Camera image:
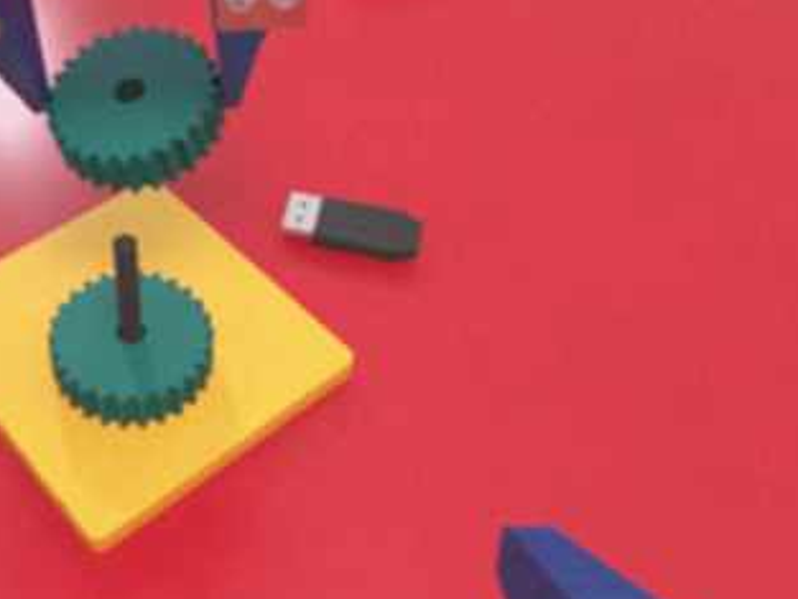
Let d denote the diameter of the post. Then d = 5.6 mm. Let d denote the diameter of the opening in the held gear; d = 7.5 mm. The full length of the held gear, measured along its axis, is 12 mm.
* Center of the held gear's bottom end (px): (141, 123)
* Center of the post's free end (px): (124, 241)
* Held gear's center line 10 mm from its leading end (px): (131, 96)
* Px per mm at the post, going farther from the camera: 3.4
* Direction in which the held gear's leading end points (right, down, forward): [0.22, 0.51, 0.83]
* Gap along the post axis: 5 mm
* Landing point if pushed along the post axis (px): (142, 140)

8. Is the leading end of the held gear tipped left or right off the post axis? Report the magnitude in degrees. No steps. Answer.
11.4° right

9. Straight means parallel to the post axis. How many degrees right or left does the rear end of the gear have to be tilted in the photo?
11.4° right.

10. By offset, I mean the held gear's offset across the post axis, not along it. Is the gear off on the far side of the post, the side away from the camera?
Yes

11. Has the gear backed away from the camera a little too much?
Yes

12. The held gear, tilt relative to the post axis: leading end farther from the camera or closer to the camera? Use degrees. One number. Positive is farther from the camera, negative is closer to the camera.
+9.4

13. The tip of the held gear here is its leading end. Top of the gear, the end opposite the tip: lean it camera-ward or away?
Away

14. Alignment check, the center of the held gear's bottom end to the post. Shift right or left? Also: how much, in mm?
5 mm left

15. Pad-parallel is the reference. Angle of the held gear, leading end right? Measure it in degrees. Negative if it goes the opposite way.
+5.7
